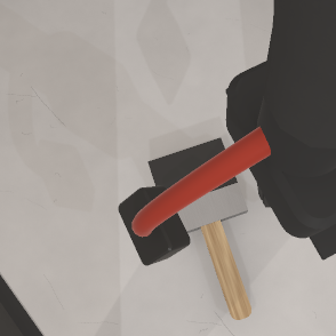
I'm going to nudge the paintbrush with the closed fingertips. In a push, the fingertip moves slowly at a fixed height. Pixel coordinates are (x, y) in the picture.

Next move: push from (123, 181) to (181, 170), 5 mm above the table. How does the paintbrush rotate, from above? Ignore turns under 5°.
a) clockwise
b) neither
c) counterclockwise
a
